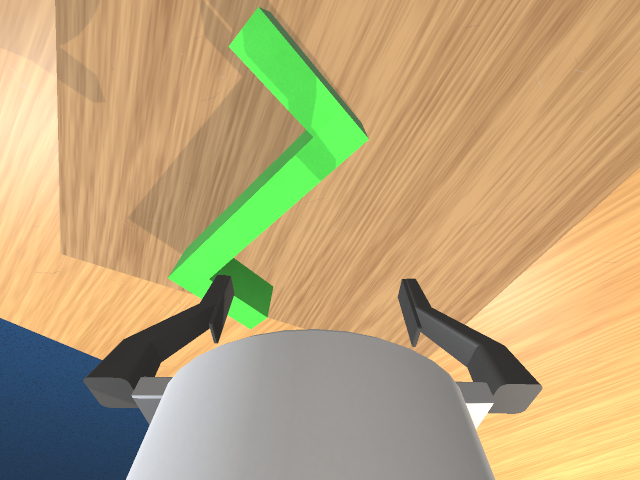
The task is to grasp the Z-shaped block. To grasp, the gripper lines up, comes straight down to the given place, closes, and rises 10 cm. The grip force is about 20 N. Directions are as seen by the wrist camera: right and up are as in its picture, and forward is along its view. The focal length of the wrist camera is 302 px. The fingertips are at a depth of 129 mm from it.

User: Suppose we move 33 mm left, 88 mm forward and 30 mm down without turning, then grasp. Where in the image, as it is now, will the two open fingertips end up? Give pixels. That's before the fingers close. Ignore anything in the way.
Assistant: [222, 309] and [321, 310]

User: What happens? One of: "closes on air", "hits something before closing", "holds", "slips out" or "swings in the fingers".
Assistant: slips out

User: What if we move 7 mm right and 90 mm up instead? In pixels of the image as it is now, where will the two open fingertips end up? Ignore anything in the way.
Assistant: [249, 72] and [416, 76]

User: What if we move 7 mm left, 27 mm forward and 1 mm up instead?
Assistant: [235, 275] and [372, 278]

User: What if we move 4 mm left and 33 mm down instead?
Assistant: [224, 362] and [391, 365]

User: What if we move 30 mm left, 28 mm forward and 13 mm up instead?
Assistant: [190, 251] and [327, 254]

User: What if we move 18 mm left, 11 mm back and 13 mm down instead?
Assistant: [178, 322] and [360, 325]

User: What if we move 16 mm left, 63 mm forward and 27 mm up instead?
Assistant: [236, 227] and [349, 229]

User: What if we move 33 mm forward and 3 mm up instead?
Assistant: [250, 270] and [383, 272]

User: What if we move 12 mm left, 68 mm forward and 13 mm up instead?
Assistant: [244, 249] and [353, 252]
